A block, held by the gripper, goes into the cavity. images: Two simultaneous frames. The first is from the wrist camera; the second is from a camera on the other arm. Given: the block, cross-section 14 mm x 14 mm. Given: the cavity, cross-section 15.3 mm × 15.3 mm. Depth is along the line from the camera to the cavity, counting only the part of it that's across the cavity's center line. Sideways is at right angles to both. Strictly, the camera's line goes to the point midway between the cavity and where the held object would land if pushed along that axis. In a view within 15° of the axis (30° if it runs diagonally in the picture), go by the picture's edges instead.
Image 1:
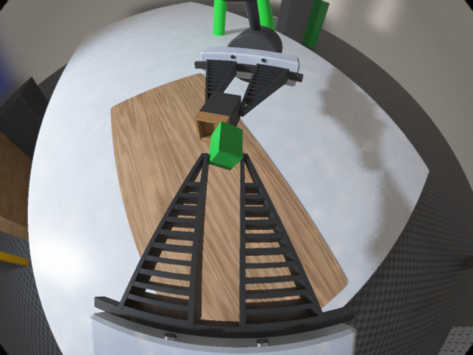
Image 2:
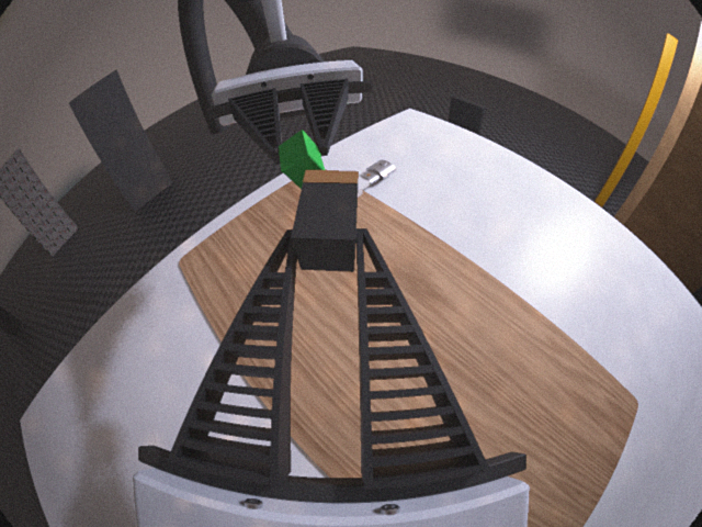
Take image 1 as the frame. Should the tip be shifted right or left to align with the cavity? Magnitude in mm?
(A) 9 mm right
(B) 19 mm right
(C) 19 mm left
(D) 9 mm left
D

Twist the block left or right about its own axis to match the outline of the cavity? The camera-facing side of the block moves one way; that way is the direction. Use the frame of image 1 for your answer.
left

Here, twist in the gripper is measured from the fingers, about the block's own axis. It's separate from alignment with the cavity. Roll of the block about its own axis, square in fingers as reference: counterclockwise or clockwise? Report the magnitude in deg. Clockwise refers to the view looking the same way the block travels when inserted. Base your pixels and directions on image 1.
29.8° clockwise

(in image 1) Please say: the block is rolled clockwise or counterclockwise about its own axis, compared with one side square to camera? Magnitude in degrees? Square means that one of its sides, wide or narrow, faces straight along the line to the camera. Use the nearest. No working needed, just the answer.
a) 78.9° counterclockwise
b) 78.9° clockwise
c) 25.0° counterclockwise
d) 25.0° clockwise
d

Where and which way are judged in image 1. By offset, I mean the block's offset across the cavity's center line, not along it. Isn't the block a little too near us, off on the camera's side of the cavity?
Yes
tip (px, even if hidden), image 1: (226, 131)
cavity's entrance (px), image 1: (210, 132)
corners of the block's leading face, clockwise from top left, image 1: (221, 121), (241, 129), (230, 141), (212, 134)
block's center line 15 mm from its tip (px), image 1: (225, 151)
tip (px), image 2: (304, 172)
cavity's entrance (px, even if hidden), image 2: (333, 189)
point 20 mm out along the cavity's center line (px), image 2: (336, 160)
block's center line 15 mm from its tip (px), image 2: (300, 154)
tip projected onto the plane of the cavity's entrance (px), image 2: (303, 177)
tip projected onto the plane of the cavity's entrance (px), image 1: (228, 128)

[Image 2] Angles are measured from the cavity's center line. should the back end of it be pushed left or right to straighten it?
right

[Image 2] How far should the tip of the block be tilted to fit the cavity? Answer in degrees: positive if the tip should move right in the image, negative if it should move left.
-15.7°
